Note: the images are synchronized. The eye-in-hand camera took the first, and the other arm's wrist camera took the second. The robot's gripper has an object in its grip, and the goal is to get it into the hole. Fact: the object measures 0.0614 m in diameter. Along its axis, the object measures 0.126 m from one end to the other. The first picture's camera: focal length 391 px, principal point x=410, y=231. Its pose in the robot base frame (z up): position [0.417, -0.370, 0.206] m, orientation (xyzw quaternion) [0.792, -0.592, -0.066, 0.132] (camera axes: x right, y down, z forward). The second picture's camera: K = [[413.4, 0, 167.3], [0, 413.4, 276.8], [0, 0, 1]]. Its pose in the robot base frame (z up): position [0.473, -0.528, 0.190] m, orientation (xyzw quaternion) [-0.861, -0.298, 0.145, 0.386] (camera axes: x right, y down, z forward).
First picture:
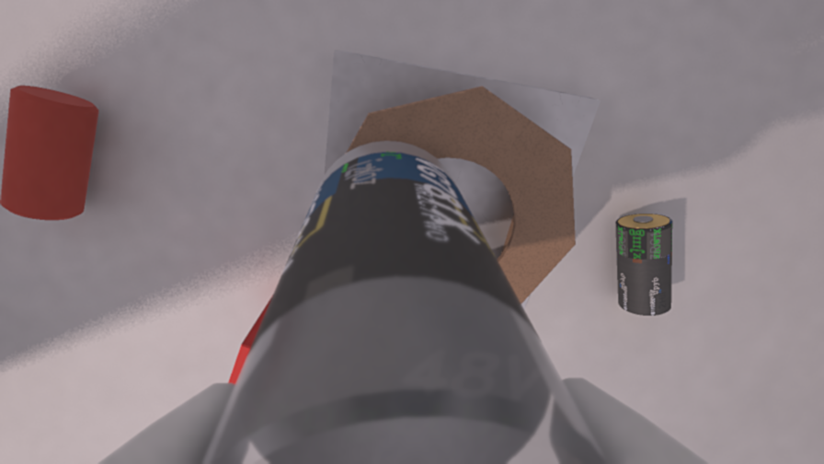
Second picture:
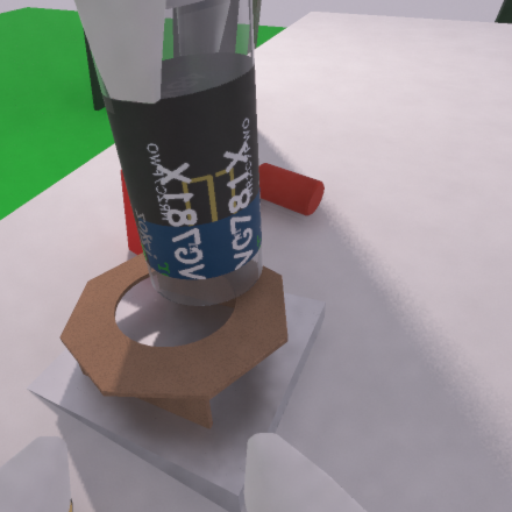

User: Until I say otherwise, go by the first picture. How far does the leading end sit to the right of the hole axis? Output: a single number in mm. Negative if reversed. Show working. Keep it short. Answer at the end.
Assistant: Leading end at x=388, y=211, hole at x=444, y=227
Gap along the axis ≈ 3.7 mm
Pushed straight in, it lands at x=388, y=208
Its miss has a component of 53.8 px left
Scale that way ≈ 2.25 px/mm
Offset = 53.8 / 2.25 = 23.9 mm
Answer: -23.9

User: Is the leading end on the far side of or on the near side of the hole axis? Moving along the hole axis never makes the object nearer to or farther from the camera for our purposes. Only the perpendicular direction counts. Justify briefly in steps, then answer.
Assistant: The first picture: leading end at x=388, y=211, hole at x=444, y=227
The second picture: leading end at x=205, y=269, hole at x=174, y=301
Let g be the gap along the axis, d the offset away from the first picture's camera, and s the offset to the right in the first picture
s ≈ -23.9 mm
In the first picture it looks -12.5 mm out along the axis: 0.44 g + 0.89 d + 0.14 s = -12.5
In the second picture it looks 13.9 mm out along the axis: 0.77 g + 0.24 d - 0.59 s = 13.9
Solving: g = 3.5 mm, d = -12.0 mm
Answer: Near side

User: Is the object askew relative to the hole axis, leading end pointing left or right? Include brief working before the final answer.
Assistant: Leading end at x=388, y=211
50 mm back along its center line: x=391, y=273
If it were straight, that would be at x=384, y=273
The difference has a component of 7.3 px right
At about 3.17 px/mm, that's 7.3 / 3.17 = 2.3 mm
Its rear end leans asin(2.3 / 50) = 3° that way, so its leading end points left
Answer: Left
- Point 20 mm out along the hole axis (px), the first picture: x=449, y=248
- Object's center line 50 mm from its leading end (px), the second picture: x=193, y=188
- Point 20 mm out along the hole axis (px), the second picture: x=168, y=271
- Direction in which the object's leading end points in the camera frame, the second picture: [0.17, 0.77, 0.62]
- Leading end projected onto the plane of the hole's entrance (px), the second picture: x=206, y=275

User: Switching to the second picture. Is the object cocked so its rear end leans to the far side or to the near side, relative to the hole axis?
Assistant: Near side
